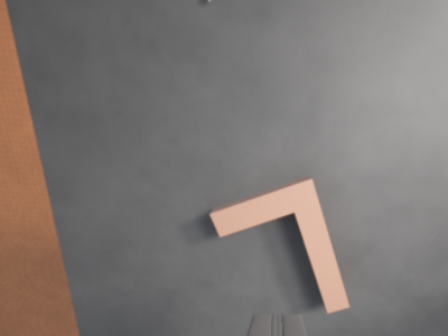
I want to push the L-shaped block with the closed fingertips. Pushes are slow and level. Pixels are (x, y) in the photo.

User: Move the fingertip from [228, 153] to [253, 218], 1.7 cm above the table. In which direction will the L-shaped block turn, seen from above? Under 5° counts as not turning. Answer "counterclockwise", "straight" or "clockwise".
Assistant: counterclockwise
